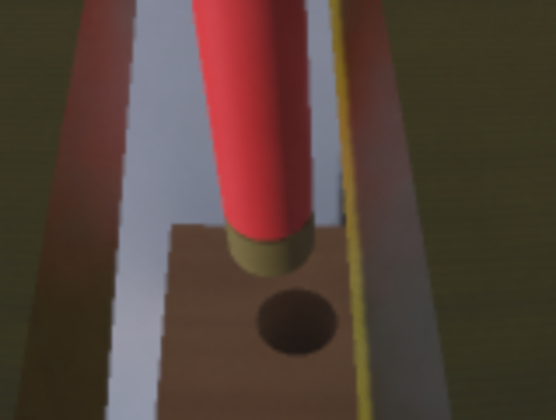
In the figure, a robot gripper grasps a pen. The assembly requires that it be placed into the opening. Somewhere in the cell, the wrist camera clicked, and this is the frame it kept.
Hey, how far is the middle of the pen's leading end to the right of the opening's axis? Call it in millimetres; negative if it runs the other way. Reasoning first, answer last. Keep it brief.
Leading end at [271, 243], opening at [296, 321]
Gap along the axis ≈ 18.3 mm
Pushed straight in, it lands at [268, 320]
Its miss has a component of 28.4 px to the left
Scale that way ≈ 7.36 px/mm
Offset = 28.4 / 7.36 = 3.9 mm
Answer: -3.9
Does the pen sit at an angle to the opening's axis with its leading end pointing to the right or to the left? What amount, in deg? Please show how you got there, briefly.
Leading end at [271, 243]
30 mm back along its center line: [258, 103]
If it were straight, that would be at [278, 77]
The difference has a component of 18.0 px to the left
At about 9.55 px/mm, that's 18.0 / 9.55 = 1.9 mm
Its rear end leans asin(1.9 / 30) = 4° that way, so its leading end points to the right
Answer: Right, 4°
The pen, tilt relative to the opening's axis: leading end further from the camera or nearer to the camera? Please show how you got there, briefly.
If it were straight, the pen would be seen about 36° from end-on
It's seen about 29° from end-on
Its rear end leans 36 - 29 = 7° nearer to the camera, so its leading end points further from the camera
Answer: Further
